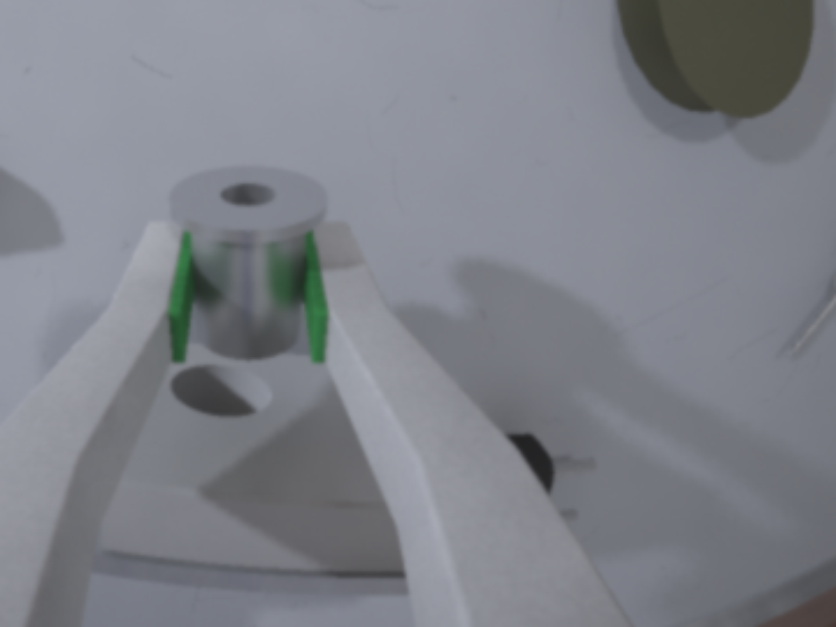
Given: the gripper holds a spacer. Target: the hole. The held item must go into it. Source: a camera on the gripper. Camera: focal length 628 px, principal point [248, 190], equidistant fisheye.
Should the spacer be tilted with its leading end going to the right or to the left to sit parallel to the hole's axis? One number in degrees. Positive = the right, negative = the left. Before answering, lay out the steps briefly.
Leading end at [248, 327]
20 mm back along its center line: [248, 223]
If it were straight, that would be at [264, 216]
The difference has a component of 14.9 px to the left
At about 6.27 px/mm, that's 14.9 / 6.27 = 2.4 mm
Its rear end leans asin(2.4 / 20) = 7° that way, so its leading end points to the right
Answer: -7
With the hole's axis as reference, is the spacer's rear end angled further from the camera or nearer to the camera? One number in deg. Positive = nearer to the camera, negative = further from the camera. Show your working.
If it were straight, the spacer would be seen about 66° from end-on
It's seen about 54° from end-on
Its rear end leans 66 - 54 = 12° nearer to the camera, so its leading end points further from the camera
Answer: 12
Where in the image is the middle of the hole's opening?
[221, 389]
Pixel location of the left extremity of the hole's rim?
[171, 381]
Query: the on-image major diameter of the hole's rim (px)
102 px
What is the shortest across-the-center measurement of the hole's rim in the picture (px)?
50 px
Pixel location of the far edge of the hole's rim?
[225, 365]
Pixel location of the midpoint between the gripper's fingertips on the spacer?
[248, 245]
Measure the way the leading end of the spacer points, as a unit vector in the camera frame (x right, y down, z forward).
[0.00, 0.92, 0.40]
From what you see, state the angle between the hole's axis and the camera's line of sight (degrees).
60 degrees
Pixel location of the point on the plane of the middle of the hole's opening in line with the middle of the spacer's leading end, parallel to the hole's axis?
[238, 393]
